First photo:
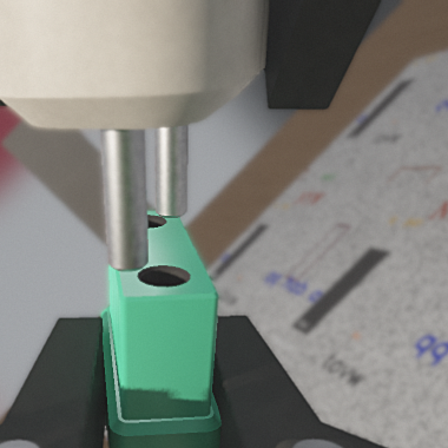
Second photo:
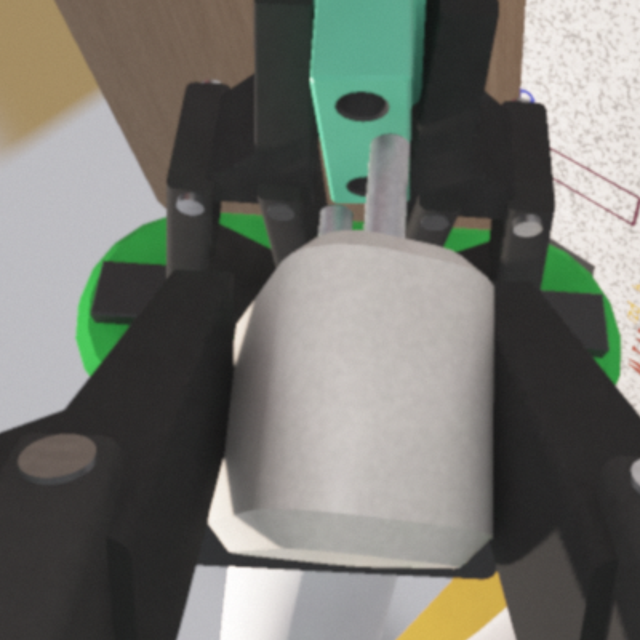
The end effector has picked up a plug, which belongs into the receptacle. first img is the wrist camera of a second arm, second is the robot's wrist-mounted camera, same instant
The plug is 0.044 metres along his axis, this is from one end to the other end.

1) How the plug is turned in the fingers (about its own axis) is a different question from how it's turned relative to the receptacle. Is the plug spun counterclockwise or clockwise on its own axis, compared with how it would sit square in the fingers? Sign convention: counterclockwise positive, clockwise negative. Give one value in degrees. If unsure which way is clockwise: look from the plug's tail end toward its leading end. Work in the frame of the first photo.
-17
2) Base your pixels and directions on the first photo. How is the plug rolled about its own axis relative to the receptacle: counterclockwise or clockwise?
Clockwise
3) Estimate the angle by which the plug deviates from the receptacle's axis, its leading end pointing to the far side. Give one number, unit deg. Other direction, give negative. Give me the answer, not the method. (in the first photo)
-1
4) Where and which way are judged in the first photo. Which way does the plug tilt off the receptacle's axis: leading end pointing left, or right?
Right
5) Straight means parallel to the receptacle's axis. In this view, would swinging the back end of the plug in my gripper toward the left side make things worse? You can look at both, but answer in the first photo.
Yes
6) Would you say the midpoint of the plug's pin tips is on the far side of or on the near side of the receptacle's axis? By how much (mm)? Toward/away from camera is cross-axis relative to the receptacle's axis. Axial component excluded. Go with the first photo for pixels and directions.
Near side, 3.1 mm
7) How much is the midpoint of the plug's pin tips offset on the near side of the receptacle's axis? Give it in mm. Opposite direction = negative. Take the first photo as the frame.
3.1
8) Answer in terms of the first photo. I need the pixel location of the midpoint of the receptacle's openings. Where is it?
(153, 245)
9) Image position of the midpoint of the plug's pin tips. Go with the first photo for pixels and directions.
(152, 237)
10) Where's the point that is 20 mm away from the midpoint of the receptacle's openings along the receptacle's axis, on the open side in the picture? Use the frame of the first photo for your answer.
(156, 75)
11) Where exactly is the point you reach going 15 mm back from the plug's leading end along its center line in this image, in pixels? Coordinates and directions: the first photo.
(149, 105)
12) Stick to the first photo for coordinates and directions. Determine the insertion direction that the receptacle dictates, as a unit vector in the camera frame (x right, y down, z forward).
[0.02, 0.88, 0.48]
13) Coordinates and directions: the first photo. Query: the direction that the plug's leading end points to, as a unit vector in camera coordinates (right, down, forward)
[0.05, 0.89, 0.45]
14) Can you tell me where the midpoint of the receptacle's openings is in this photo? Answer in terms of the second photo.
(365, 150)
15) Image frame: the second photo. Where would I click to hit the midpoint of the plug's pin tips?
(361, 178)
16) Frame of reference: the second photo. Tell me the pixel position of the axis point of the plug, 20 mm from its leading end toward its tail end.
(348, 332)
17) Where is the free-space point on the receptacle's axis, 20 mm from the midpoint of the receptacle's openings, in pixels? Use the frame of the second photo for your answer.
(358, 307)
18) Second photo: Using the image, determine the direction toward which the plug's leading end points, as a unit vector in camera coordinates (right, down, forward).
[0.09, -0.91, 0.40]
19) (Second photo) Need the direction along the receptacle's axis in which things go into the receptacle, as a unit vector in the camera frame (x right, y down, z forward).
[0.06, -0.93, 0.37]
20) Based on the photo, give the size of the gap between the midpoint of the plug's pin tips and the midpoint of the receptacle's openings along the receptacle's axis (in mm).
2.2 mm
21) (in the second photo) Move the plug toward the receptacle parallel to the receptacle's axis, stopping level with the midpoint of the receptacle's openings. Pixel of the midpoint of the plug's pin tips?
(362, 163)
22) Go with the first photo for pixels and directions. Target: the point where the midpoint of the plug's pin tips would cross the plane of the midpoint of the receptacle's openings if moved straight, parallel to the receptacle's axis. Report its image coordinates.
(152, 254)
